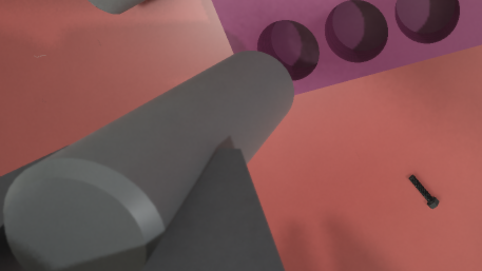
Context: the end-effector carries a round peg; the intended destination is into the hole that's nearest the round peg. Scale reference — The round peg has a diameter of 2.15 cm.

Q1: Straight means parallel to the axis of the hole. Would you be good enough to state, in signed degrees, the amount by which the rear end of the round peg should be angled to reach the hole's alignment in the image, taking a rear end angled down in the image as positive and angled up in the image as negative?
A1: +2°
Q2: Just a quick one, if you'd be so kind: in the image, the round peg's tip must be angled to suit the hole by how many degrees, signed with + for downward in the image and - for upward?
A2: -2°
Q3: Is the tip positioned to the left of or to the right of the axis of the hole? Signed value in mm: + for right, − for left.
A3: 2
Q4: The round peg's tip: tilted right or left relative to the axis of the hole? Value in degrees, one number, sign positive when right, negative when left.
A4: 1
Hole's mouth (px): (288, 51)
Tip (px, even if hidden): (256, 87)
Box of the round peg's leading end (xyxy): [224, 55, 289, 118]
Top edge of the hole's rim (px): (285, 20)
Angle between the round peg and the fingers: 18°
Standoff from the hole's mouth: 39 mm
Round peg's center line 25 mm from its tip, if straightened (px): (219, 125)
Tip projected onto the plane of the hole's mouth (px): (292, 52)
